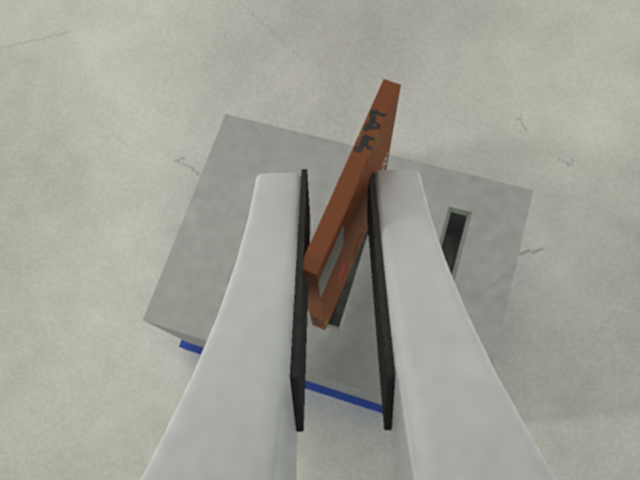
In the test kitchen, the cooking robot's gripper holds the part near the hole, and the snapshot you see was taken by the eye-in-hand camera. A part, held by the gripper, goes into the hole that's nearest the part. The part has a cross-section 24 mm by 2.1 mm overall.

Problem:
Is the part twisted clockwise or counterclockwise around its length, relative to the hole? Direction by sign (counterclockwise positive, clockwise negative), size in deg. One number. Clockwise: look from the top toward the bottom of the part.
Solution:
-5
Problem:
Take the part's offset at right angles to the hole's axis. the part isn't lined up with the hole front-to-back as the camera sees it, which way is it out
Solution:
forward, toward the camera
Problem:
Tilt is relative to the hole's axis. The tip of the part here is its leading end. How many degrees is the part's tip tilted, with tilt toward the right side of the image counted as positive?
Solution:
-3°
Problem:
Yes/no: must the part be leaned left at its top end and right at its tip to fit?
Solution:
yes
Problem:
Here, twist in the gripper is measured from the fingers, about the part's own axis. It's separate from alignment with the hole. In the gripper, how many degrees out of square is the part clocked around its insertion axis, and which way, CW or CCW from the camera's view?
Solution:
24° CW
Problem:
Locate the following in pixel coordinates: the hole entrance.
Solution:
(352, 254)
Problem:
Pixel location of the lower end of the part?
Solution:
(348, 257)
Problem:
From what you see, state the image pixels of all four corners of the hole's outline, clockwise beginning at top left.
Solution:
(364, 187), (380, 192), (338, 326), (322, 321)
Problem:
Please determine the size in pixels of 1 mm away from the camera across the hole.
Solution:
5.6
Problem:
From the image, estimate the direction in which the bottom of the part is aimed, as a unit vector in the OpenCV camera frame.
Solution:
[0.03, 0.31, 0.95]
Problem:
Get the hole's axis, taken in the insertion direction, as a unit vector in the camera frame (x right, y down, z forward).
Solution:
[0.09, 0.31, 0.95]
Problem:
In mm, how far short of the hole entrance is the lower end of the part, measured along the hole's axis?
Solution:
8.0 mm
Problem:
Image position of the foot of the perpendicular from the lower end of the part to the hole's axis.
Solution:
(350, 240)
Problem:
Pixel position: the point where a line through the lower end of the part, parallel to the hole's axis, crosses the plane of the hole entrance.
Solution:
(350, 270)
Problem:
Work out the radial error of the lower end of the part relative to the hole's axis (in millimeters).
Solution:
2.8 mm
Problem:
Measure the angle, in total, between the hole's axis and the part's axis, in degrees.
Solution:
3°
